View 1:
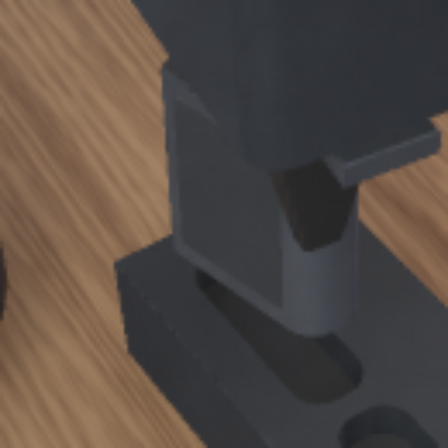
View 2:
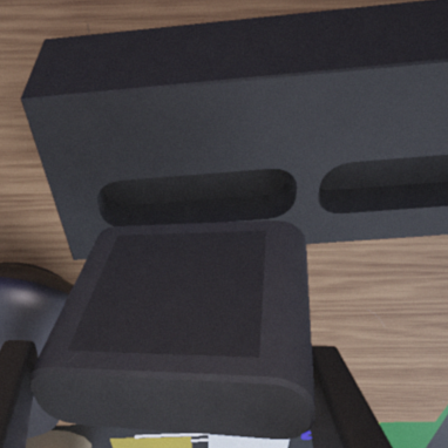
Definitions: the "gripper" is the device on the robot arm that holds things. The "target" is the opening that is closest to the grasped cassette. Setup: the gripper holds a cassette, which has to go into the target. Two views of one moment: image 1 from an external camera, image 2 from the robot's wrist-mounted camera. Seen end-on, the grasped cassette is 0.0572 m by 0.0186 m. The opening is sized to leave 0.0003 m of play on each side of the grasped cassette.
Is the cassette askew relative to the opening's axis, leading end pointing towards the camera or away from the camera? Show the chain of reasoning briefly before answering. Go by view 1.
If it were straight, the cassette would be seen about 43° from end-on
It's seen about 57° from end-on
Its back end leans 57 - 43 = 14° away from the camera, so its leading end points towards the camera
So: towards
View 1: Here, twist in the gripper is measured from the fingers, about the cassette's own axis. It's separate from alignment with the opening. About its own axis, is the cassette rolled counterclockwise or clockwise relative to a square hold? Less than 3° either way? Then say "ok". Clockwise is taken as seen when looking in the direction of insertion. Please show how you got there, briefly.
Across its leading end, its midline runs from (234,292) to (289,266)
Square in the fingers, that would run from (230,288) to (294,270)
So it's rolled about 13° counterclockwise
So: counterclockwise
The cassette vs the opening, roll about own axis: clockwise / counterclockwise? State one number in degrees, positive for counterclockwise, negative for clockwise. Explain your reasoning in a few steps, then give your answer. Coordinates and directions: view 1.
Across its leading end, its midline runs from (234,292) to (289,266)
Matched to the opening, that would run from (232,290) to (292,268)
So it's rolled about 6° counterclockwise
So: 6
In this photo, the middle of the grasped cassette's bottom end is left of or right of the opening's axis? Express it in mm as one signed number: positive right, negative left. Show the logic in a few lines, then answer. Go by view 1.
Leading end at (262,279), opening at (277,322)
Gap along the axis ≈ 16.8 mm
Pushed straight in, it lands at (265,325)
Its miss has a component of 11.6 px left
Scale that way ≈ 4.04 px/mm
Offset = 11.6 / 4.04 = 2.9 mm
So: -2.9
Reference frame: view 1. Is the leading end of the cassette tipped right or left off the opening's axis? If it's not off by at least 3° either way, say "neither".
neither
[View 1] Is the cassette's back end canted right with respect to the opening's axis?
yes
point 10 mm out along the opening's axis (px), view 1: (275,294)
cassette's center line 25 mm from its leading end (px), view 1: (259,188)
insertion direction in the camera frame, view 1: [0.02, 0.60, 0.80]
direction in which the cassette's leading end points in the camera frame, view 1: [0.01, 0.77, 0.64]
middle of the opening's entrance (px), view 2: (196,200)
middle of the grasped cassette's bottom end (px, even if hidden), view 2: (197,249)
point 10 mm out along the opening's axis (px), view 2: (197,224)
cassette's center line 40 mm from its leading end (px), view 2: (170,369)
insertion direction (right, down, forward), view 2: [0.01, -0.68, 0.73]
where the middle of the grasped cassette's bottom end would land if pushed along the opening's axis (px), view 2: (194,208)
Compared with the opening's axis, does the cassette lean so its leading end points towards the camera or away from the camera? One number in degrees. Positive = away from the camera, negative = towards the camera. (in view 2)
8
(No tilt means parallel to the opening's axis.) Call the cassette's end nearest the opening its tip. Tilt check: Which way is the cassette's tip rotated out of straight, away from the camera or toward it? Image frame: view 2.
The tip is rotated 8° away from the camera.
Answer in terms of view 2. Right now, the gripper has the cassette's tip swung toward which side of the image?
Right
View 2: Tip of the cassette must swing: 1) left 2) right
1
